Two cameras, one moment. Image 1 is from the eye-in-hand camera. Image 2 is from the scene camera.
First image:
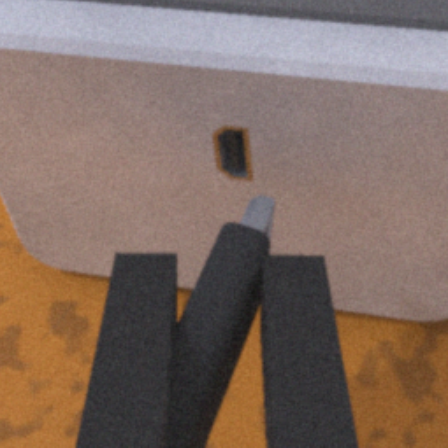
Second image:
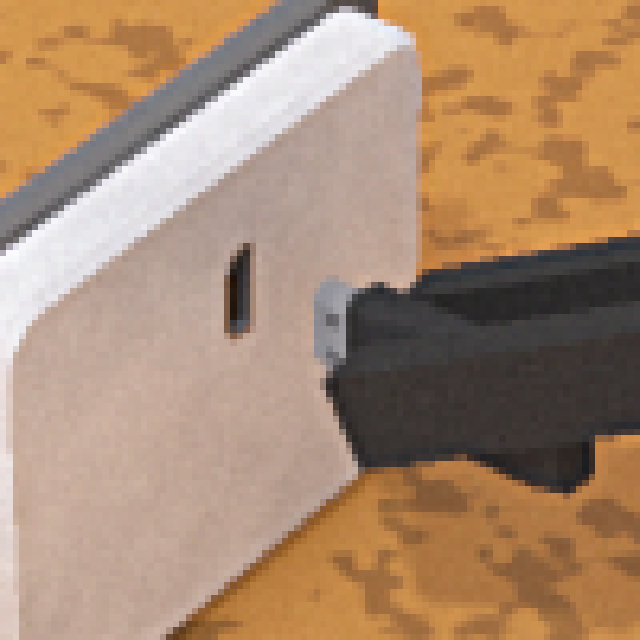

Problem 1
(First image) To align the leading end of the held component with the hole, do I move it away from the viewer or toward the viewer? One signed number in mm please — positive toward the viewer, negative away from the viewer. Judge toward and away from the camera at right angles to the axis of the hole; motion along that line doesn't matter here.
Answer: 3.6
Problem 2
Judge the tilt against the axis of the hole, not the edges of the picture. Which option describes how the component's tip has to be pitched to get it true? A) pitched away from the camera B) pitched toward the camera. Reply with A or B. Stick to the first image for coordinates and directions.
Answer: B
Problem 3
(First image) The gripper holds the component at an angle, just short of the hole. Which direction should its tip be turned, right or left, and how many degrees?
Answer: Left, 9 degrees
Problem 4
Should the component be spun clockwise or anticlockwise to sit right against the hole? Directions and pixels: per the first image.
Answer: anticlockwise
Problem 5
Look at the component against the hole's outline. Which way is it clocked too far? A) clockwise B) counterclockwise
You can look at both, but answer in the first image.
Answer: A
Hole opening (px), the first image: [232, 153]
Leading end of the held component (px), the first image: [260, 220]
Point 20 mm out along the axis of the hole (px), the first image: [210, 247]
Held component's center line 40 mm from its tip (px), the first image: [176, 420]
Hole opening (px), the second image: [239, 293]
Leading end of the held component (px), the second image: [322, 324]
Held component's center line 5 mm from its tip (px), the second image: [346, 334]
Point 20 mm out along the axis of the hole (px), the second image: [348, 343]
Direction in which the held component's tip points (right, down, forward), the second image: [-0.65, -0.30, 0.70]
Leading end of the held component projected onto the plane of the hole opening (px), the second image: [267, 298]
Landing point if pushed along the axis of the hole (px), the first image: [269, 173]
